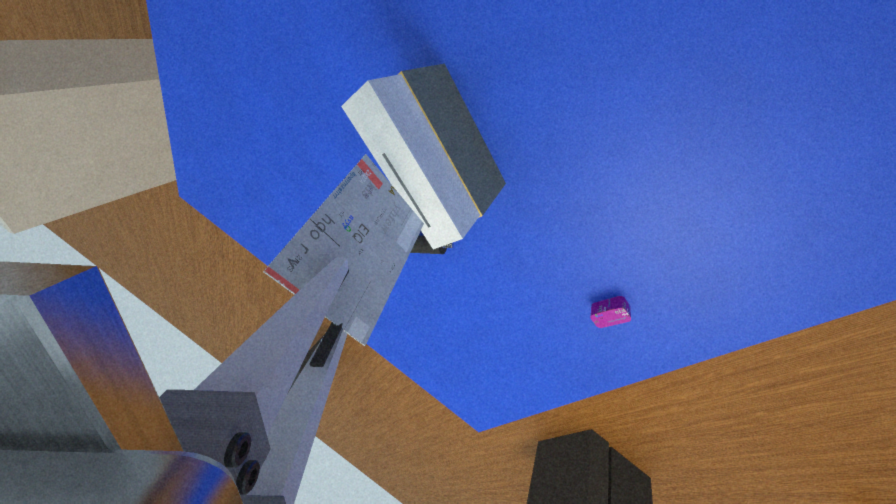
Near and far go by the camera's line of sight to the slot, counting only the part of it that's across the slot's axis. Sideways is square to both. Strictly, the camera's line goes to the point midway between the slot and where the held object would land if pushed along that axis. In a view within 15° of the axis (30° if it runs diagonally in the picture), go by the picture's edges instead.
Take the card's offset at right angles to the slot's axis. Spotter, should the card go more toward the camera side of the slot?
No
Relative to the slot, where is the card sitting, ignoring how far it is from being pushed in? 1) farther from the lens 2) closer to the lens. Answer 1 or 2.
2
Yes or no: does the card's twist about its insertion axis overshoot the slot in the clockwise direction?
Yes
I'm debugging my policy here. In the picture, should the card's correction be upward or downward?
Downward
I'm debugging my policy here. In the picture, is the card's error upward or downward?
Upward
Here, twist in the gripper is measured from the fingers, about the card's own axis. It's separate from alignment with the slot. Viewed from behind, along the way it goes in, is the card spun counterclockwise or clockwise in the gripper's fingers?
counterclockwise
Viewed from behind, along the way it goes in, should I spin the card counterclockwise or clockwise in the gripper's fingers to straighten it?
clockwise
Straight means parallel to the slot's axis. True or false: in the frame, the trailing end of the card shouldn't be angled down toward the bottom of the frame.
True
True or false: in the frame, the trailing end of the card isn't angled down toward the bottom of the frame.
False
